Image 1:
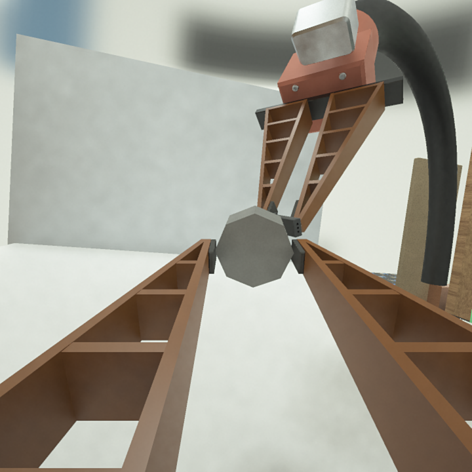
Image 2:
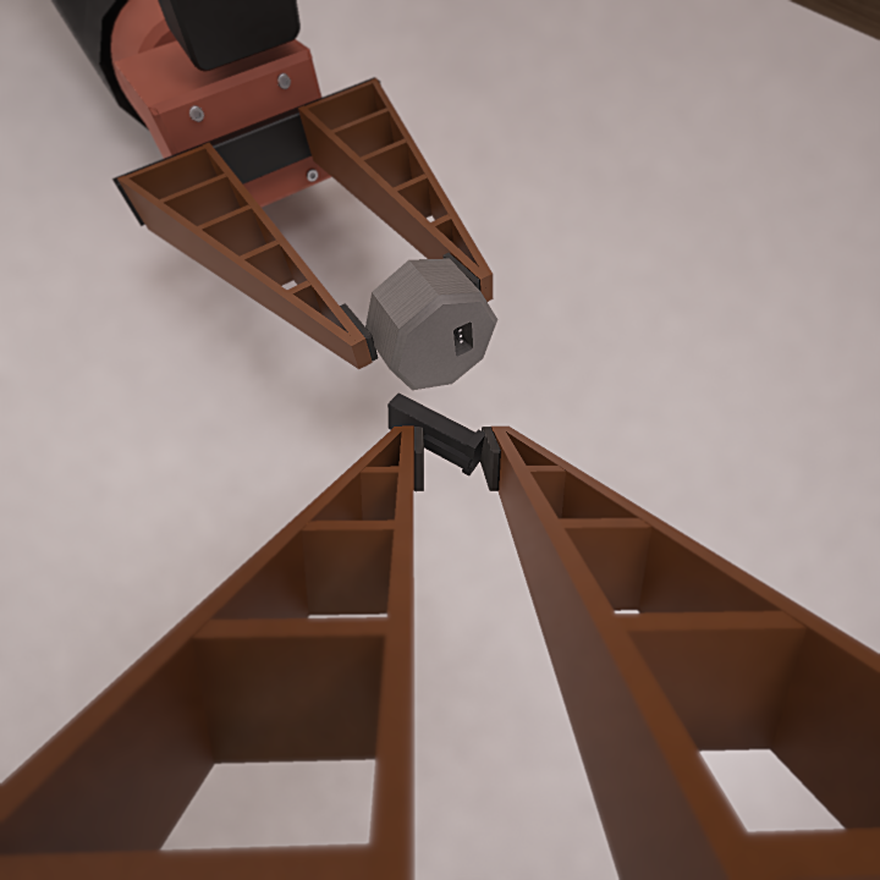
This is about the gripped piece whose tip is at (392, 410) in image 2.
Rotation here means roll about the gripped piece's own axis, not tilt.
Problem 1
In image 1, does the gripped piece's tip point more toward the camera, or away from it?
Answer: toward
